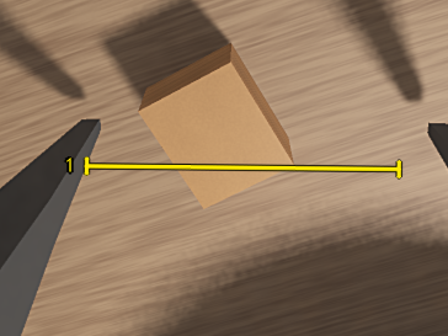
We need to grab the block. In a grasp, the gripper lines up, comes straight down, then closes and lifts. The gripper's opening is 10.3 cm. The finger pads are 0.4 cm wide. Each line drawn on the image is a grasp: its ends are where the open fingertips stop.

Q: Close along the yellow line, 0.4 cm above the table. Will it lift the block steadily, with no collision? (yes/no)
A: no
